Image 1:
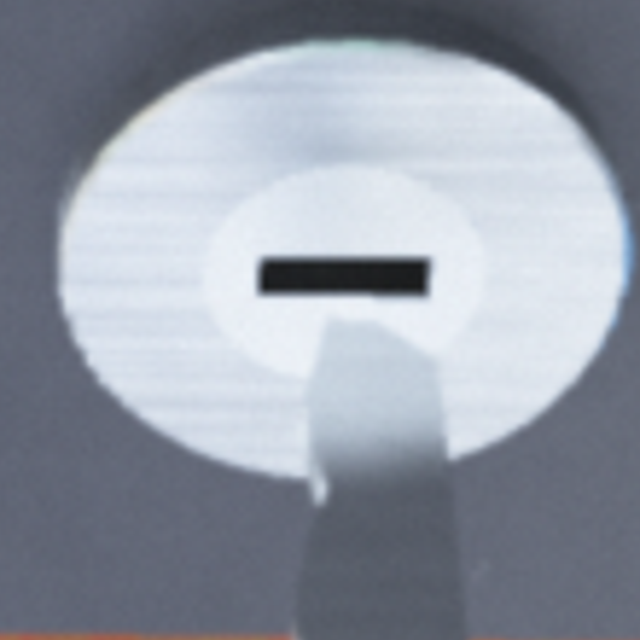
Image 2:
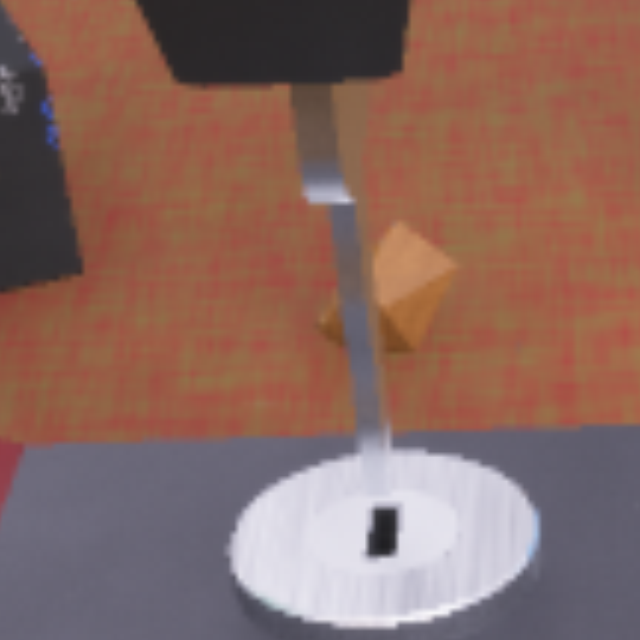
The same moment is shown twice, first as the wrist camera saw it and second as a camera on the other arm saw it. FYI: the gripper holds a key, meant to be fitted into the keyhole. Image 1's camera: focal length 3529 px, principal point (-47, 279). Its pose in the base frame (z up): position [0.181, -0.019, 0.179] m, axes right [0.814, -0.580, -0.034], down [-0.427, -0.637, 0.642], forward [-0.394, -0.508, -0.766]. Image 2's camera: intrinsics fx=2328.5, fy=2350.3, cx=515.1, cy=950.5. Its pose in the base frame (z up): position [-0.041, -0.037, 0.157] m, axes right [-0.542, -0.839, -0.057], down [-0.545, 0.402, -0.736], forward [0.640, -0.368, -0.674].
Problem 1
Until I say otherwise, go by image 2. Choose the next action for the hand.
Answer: It's lined up and straight, so slide it straight in.
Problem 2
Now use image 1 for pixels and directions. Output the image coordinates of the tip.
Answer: (348, 335)
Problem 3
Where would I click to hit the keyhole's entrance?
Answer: (344, 276)
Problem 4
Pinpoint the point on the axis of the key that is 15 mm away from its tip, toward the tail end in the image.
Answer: (365, 544)
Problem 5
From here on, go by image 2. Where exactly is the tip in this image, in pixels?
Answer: (378, 488)
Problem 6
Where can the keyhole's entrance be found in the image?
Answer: (383, 531)
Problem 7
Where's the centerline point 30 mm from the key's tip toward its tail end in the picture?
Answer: (344, 172)
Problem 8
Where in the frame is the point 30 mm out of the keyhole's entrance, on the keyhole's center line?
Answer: (350, 225)
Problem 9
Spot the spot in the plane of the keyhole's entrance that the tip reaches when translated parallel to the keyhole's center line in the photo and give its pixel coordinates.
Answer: (383, 531)
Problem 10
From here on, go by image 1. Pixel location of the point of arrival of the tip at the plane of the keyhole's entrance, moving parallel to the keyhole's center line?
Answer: (344, 276)
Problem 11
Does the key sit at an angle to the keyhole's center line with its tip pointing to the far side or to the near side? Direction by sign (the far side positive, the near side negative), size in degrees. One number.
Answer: 0
